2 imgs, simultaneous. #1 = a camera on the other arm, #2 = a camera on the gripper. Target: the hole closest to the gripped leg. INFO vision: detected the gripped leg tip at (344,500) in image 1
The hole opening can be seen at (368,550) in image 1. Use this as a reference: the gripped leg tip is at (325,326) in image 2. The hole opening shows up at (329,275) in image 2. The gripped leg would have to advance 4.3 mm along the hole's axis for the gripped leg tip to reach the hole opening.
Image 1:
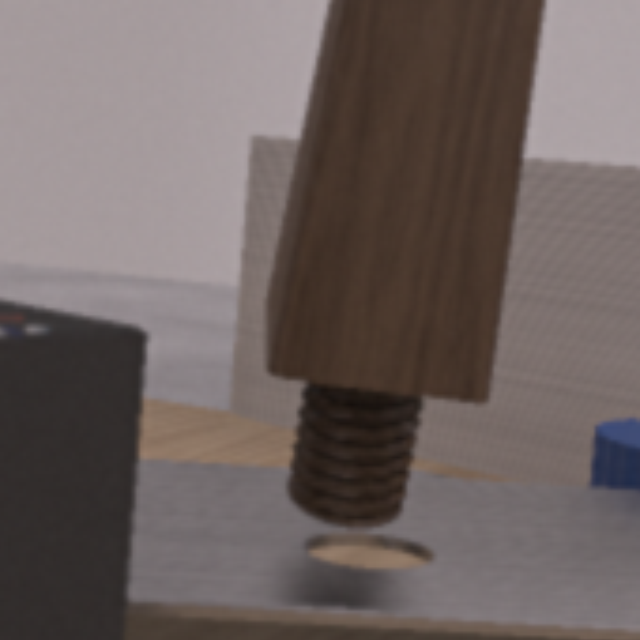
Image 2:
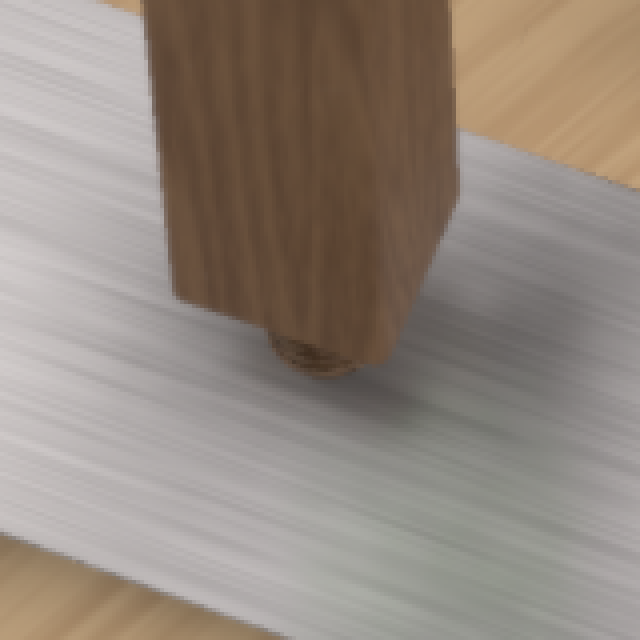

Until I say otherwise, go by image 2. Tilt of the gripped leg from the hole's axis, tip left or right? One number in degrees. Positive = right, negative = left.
-6
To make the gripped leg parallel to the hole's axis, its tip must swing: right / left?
right
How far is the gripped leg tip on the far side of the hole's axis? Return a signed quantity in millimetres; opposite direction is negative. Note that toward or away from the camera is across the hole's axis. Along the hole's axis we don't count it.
-7.8
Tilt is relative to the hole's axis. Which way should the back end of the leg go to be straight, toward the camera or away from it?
Toward the camera, by 14°.
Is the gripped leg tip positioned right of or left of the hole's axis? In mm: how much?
left, 2.4 mm
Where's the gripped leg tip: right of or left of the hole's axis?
left
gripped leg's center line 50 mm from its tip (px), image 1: (409,135)
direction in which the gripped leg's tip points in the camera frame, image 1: [-0.16, 0.95, 0.27]
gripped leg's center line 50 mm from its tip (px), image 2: (307,97)
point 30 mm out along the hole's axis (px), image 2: (310,206)
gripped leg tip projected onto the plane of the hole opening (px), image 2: (328,334)
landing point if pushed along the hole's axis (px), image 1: (341,533)
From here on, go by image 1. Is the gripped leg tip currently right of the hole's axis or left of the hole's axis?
left
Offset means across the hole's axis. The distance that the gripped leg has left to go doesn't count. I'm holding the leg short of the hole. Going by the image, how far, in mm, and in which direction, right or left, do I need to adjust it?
3.6 mm, right
